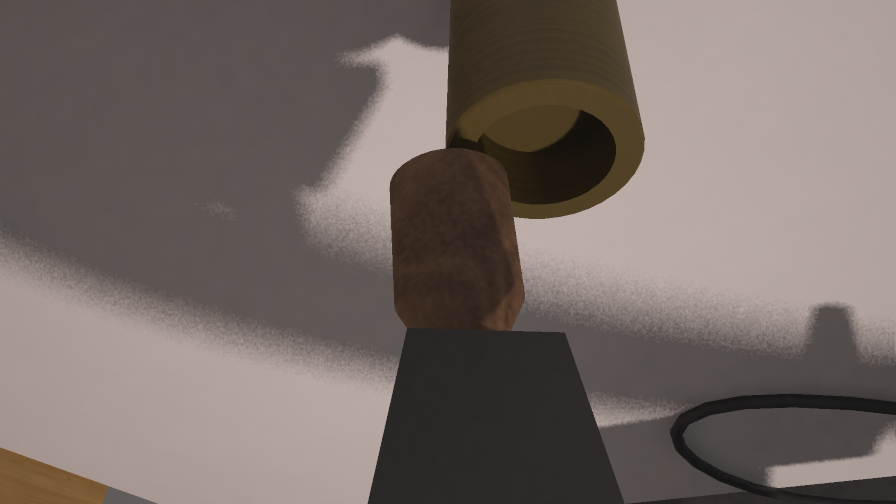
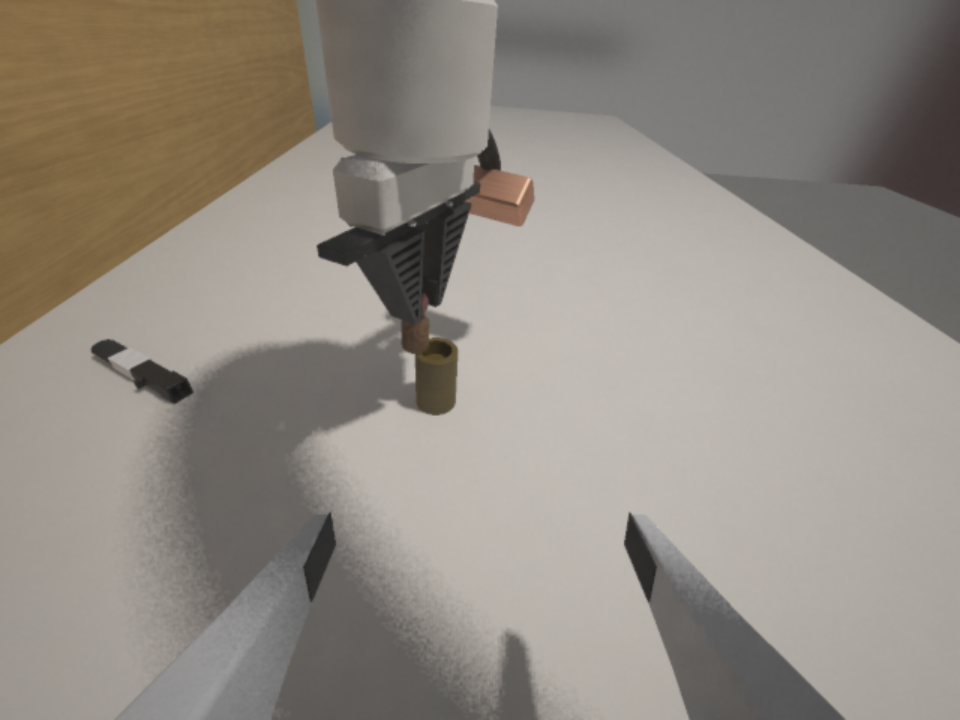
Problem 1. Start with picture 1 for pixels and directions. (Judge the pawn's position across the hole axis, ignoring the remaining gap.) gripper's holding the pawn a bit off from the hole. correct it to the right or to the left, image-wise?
to the right
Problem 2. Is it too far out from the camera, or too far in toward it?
Too far out from the camera, 3.0 mm.
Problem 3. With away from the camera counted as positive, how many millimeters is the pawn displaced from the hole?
3.0 mm
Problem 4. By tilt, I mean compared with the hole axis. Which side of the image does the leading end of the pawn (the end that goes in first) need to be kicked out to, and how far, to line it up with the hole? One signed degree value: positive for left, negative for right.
-5.2°
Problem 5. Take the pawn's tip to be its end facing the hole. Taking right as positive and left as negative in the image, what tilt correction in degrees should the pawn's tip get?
5.2°
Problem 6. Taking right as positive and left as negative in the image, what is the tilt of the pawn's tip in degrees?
-5.2°
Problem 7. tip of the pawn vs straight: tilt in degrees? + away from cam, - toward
-6.3°
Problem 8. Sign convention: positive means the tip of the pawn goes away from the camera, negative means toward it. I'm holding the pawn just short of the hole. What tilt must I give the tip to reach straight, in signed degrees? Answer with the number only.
6.3
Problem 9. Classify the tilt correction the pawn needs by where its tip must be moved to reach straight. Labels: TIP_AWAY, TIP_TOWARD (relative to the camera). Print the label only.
TIP_AWAY
